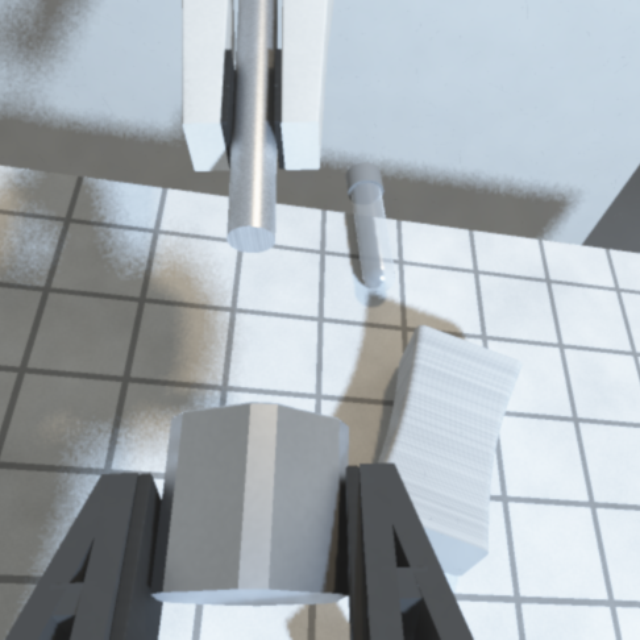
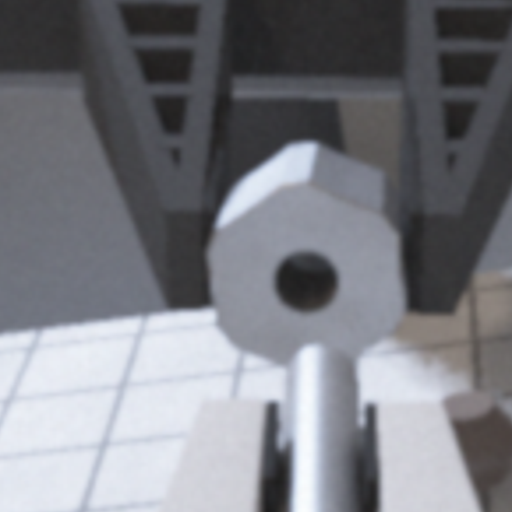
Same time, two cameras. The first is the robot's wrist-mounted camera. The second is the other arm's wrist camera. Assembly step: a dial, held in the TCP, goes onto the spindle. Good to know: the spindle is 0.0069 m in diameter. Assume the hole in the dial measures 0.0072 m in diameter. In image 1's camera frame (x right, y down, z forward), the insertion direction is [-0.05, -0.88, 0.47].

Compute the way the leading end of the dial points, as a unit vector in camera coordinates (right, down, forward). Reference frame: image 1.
[-0.01, -0.89, 0.45]

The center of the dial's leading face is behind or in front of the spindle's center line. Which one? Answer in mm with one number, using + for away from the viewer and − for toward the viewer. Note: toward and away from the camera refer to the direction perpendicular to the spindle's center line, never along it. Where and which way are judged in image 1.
-0.4

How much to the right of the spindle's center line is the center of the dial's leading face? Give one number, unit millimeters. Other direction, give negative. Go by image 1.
1.8

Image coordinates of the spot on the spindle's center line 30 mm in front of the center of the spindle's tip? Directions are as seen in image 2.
(323, 278)

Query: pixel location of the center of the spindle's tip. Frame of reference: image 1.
(251, 239)

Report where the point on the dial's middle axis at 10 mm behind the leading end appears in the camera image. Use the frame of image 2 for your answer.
(311, 256)

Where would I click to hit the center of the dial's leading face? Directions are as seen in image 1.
(260, 430)

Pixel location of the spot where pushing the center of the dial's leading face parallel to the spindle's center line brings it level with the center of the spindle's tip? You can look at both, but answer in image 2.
(301, 378)

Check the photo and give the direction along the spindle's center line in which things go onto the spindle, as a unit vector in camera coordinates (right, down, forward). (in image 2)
[-0.01, 0.27, -0.96]

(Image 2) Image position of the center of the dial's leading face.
(306, 282)

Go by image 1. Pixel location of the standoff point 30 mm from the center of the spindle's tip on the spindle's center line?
(244, 445)

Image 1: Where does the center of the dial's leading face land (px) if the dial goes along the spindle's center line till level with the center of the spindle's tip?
(264, 238)

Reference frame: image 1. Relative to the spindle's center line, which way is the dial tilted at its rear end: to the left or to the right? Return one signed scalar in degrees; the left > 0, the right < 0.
2

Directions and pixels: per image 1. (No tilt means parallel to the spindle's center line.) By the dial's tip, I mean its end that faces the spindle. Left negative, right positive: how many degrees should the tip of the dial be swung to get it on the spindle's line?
-2°

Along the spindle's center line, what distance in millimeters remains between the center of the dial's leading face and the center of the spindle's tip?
28.3 mm

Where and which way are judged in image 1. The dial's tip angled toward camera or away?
toward

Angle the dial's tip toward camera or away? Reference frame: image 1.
away

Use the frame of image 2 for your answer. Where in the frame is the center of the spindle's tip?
(322, 380)

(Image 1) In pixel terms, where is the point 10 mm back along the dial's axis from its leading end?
(255, 514)
